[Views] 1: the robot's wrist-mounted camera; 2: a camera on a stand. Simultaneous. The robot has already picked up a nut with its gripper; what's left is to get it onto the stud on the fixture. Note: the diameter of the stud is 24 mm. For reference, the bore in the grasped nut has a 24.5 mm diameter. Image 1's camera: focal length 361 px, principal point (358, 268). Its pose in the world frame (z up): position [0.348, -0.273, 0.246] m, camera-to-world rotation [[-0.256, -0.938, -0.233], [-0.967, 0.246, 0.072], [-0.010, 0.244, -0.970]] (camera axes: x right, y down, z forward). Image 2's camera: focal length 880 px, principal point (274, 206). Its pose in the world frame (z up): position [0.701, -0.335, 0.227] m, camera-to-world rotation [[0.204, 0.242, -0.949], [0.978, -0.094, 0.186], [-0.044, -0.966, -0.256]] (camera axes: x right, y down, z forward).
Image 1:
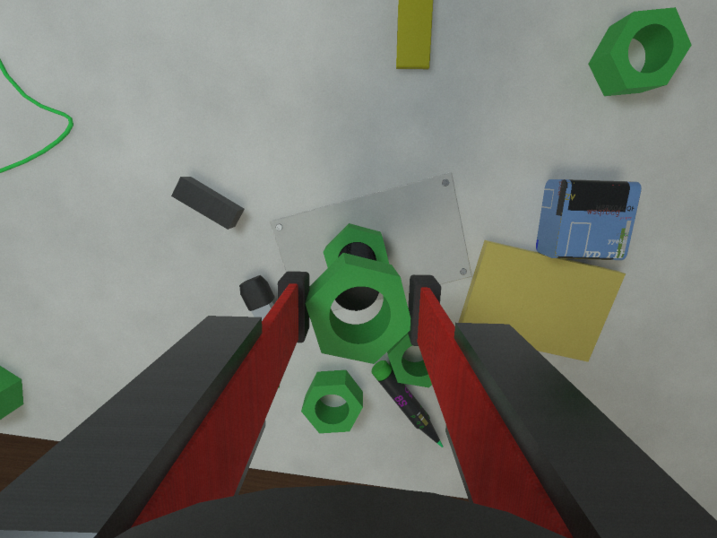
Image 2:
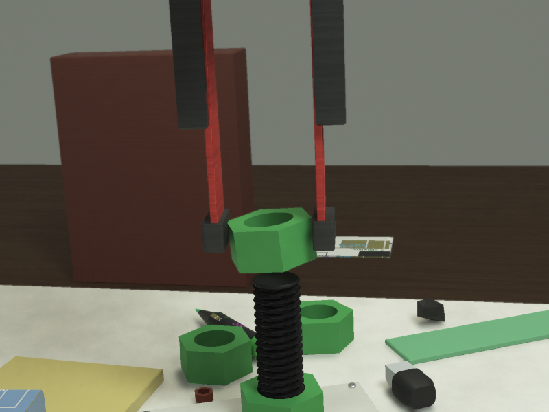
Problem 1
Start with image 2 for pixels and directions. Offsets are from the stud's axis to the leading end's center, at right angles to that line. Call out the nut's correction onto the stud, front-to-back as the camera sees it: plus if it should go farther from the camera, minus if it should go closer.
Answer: -2 mm

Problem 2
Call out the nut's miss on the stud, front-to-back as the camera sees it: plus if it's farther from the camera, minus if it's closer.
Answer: +2 mm

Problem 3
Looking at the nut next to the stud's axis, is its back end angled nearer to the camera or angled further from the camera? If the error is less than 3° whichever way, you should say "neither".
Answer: neither

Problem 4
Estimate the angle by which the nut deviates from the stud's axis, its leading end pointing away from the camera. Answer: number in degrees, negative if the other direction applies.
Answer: -1

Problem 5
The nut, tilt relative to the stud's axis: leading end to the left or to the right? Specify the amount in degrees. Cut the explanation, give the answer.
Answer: right, 5°

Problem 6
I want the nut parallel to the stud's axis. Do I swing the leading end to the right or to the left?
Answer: left
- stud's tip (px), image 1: (355, 288)
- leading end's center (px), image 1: (356, 298)
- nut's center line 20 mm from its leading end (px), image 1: (360, 315)
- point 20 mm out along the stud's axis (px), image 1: (354, 302)
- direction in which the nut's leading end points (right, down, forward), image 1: [-0.08, -0.25, 0.97]
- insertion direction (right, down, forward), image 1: [0.01, -0.24, 0.97]
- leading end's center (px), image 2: (274, 259)
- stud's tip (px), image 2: (276, 278)
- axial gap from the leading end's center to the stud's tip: 0.009 m
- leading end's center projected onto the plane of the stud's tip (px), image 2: (274, 276)
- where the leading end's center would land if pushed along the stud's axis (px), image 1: (356, 292)
